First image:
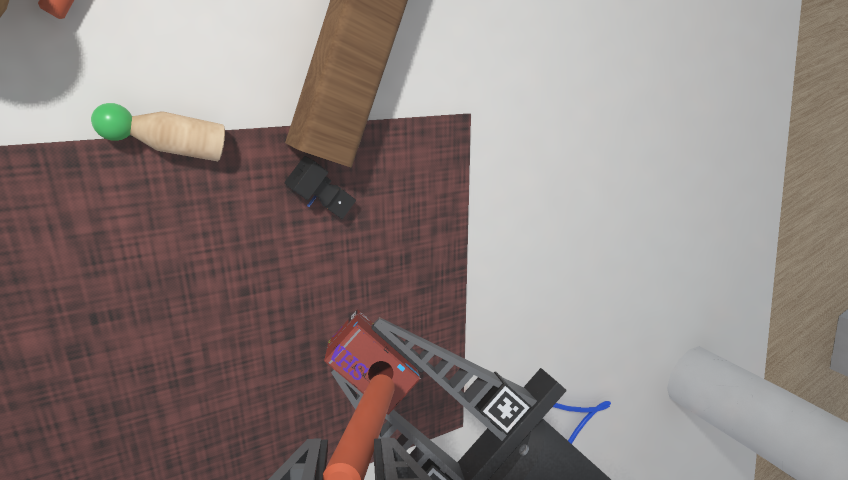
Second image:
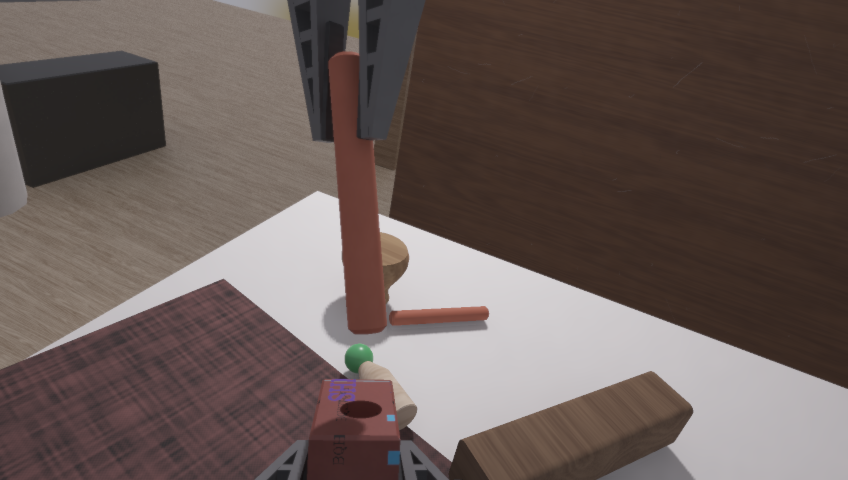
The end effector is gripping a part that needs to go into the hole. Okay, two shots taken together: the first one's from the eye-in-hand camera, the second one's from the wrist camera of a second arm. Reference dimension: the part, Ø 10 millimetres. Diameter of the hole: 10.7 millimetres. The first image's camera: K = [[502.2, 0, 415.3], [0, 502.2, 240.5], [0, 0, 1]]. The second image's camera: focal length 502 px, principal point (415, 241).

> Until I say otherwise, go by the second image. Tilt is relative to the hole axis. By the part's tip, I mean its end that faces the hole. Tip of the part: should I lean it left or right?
Left.

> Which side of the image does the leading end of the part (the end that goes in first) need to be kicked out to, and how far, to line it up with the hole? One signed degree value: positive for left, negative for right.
7.0°

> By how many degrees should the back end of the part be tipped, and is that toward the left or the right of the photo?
7.0°, toward the right.

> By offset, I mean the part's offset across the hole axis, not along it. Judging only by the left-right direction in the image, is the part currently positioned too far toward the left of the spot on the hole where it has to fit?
No

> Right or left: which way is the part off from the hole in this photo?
It's off to the right.

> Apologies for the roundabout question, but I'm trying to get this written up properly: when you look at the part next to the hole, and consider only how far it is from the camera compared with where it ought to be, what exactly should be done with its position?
Move it closer to the camera

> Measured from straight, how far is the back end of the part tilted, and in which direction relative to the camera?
8.4°, away from the camera

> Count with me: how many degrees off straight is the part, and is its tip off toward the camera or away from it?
8.4 degrees, toward the camera.
